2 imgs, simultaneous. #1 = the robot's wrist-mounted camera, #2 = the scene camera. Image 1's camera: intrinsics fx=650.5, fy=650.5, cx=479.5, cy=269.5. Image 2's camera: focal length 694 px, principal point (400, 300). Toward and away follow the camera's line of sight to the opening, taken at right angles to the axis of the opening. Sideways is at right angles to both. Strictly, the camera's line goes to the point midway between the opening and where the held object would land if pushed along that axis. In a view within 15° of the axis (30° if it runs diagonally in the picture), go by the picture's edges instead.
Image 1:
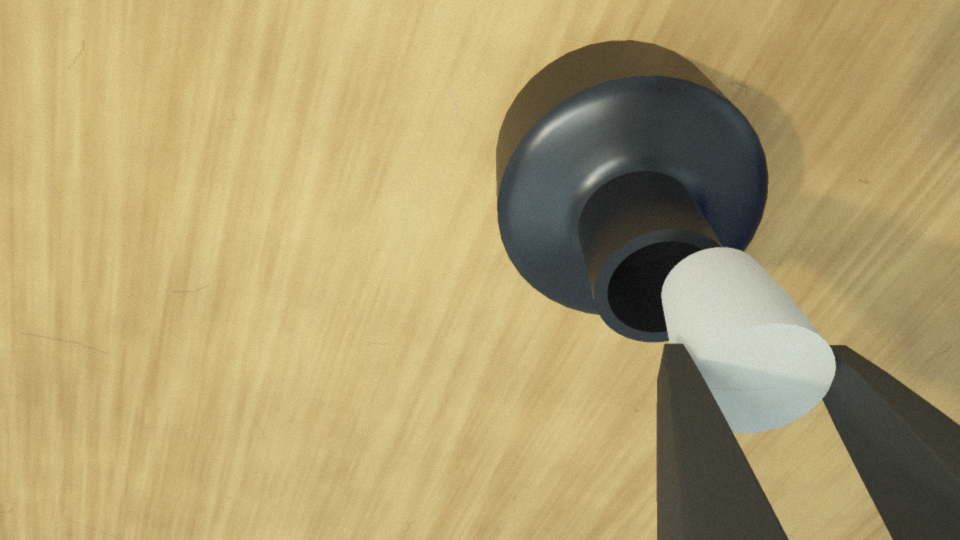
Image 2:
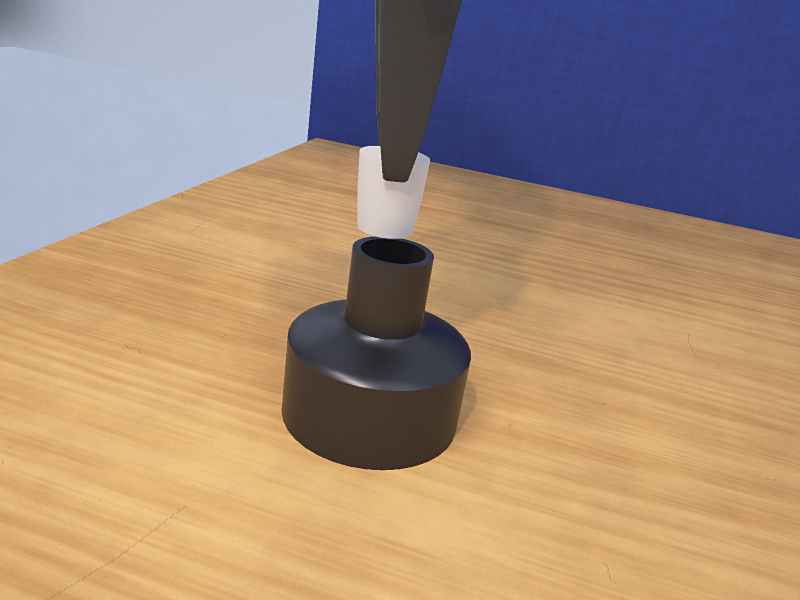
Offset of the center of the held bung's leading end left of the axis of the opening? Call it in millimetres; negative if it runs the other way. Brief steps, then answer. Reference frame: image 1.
Leading end at (711, 289), opening at (662, 288)
Gap along the axis ≈ 6.2 mm
Pushed straight in, it lands at (704, 275)
Its miss has a component of 43.3 px right
Scale that way ≈ 4.04 px/mm
Offset = 43.3 / 4.04 = 10.7 mm
Final answer: -10.7
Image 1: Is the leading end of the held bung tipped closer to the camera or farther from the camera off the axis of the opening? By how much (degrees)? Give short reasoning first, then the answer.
Leading end at (711, 289)
30 mm back along its center line: (753, 371)
If it were straight, that would be at (753, 371)
The difference has a component of 0.0 px farther from the camera
At about 3.46 px/mm, that's 0.0 / 3.46 = 0.0 mm
Its tail end leans asin(0.0 / 30) = 0° that way
Final answer: 0°
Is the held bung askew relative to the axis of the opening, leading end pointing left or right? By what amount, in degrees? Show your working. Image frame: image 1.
Leading end at (711, 289)
30 mm back along its center line: (753, 371)
If it were straight, that would be at (753, 371)
The difference has a component of 0.0 px right
At about 5.05 px/mm, that's 0.0 / 5.05 = 0.0 mm
Its tail end leans asin(0.0 / 30) = 0° that way
Final answer: 0°
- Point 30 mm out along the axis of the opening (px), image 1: (694, 366)
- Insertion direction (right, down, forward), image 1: [0.01, -0.54, 0.84]
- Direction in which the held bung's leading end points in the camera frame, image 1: [0.01, -0.54, 0.84]
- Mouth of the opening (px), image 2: (393, 250)
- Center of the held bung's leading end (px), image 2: (384, 228)
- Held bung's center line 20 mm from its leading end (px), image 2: (390, 184)
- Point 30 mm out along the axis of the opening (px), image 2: (403, 183)
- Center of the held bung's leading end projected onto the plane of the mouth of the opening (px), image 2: (383, 241)
